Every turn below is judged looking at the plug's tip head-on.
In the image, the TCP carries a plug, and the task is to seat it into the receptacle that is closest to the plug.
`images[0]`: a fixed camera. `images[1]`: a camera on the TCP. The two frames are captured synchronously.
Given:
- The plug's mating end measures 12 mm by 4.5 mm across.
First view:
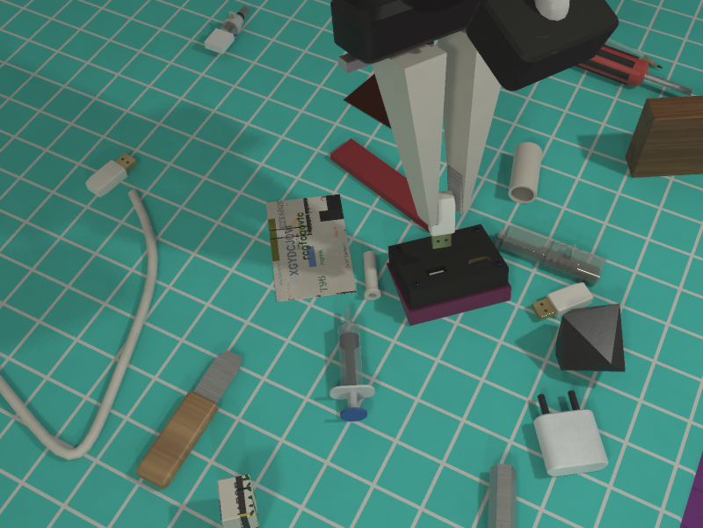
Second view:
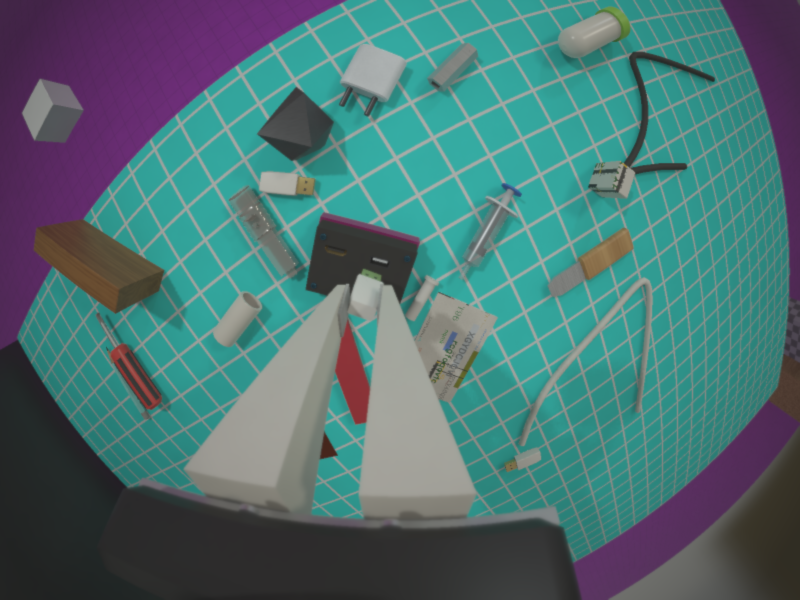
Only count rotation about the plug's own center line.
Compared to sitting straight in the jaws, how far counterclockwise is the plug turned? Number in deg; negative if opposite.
21

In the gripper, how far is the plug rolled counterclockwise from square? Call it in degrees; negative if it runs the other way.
21
